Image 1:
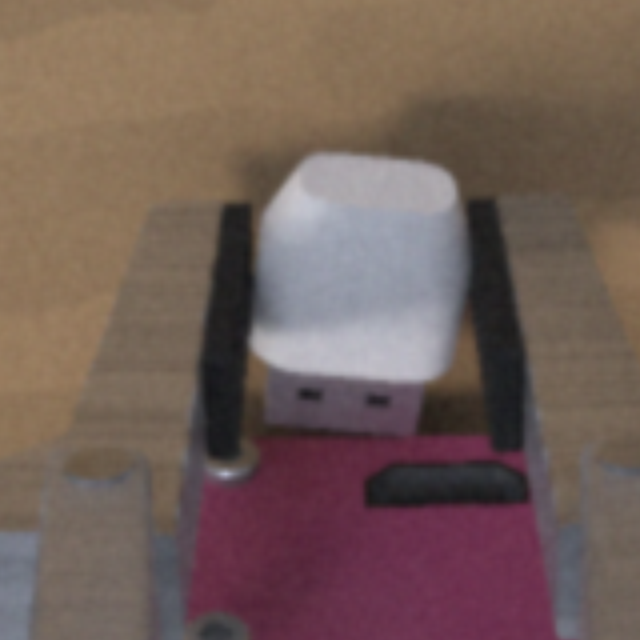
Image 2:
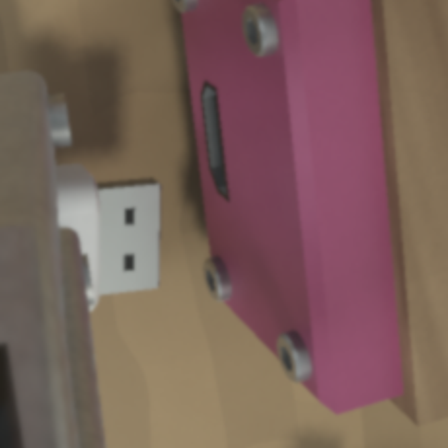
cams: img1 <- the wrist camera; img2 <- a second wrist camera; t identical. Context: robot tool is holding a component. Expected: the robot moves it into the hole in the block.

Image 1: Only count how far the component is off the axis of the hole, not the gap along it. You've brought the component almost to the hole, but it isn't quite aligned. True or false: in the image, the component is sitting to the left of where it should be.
True
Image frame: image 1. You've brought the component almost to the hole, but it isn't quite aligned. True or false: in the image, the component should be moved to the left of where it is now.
False
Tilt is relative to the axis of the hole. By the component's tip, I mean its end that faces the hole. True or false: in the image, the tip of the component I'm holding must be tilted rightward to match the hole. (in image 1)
True
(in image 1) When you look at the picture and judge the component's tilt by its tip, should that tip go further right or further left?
The tip should go further right.
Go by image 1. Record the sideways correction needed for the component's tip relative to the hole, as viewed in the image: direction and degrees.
Right, 8.5°
